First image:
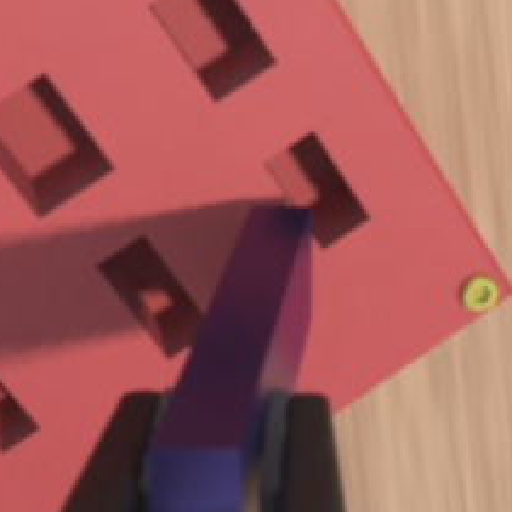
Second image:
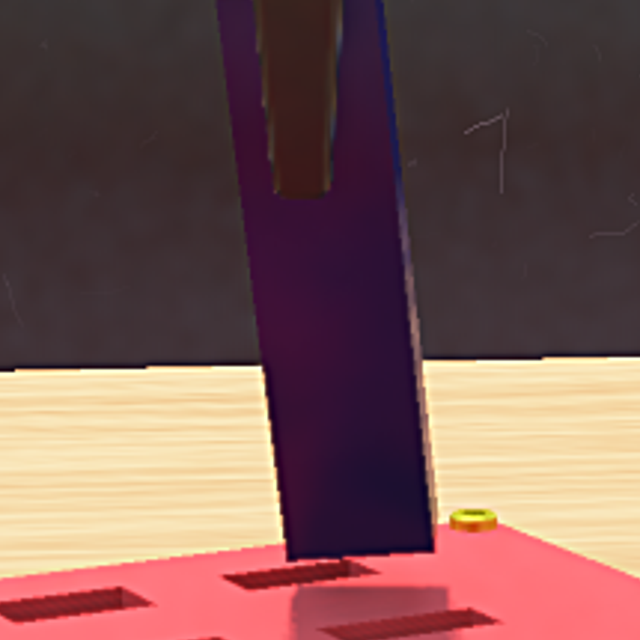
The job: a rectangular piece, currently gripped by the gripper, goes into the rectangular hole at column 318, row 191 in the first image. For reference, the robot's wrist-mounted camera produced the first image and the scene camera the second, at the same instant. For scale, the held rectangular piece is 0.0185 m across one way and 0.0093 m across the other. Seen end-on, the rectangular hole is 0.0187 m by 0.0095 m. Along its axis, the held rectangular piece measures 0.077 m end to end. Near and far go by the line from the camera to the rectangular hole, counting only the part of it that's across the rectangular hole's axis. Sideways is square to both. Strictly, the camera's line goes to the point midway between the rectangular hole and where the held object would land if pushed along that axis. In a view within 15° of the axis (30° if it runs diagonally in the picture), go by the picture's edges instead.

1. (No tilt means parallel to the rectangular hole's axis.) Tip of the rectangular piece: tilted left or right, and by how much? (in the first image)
Right by 15°
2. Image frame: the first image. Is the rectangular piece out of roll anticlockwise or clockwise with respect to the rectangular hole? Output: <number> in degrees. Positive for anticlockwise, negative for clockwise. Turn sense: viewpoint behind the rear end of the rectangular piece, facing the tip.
-31
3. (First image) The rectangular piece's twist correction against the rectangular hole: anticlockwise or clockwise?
The twist correction is anticlockwise.
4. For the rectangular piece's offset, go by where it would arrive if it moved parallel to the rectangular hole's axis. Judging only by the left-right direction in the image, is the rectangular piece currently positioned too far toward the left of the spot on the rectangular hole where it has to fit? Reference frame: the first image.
Yes
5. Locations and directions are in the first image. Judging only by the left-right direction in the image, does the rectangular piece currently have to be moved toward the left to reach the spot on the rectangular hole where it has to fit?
No
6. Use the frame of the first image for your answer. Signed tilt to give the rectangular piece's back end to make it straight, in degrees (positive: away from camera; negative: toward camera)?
+12°
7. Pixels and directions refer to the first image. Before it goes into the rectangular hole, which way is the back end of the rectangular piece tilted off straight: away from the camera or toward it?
The back end is tilted 12° toward the camera.
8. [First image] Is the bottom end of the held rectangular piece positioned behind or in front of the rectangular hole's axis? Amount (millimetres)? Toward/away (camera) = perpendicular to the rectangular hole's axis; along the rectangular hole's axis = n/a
Behind, 4.3 mm
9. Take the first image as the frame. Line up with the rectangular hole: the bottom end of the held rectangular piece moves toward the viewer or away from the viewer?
Toward
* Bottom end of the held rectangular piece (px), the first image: (281, 261)
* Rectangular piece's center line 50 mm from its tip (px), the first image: (235, 408)
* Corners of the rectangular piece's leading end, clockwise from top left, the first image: (251, 204), (311, 205), (311, 317), (253, 316)
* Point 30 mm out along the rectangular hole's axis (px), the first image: (368, 269)
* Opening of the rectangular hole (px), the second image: (300, 574)
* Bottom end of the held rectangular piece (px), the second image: (363, 538)
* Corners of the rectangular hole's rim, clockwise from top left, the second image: (216, 576), (349, 559), (383, 573), (248, 591)
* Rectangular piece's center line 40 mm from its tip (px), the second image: (329, 252)
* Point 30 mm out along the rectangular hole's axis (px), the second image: (298, 340)
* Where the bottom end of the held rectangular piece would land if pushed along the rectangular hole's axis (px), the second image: (363, 588)
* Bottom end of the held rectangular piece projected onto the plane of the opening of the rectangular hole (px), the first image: (273, 245)
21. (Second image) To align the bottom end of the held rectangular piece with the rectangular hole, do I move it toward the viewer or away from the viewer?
Away
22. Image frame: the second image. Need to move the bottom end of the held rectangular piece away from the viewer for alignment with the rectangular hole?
Yes
